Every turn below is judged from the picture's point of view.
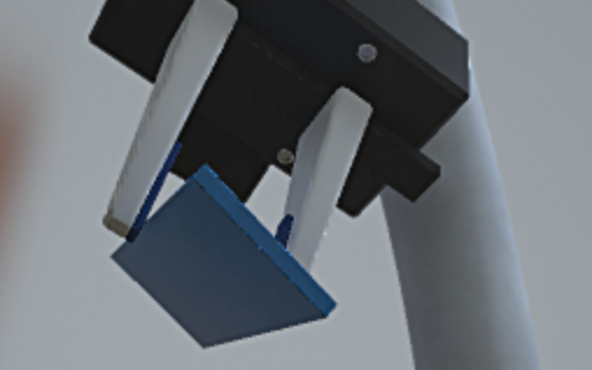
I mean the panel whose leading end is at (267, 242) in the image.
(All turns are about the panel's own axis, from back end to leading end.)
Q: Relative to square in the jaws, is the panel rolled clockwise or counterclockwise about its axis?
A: Clockwise
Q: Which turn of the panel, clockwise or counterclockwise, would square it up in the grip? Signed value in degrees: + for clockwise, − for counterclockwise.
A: -15
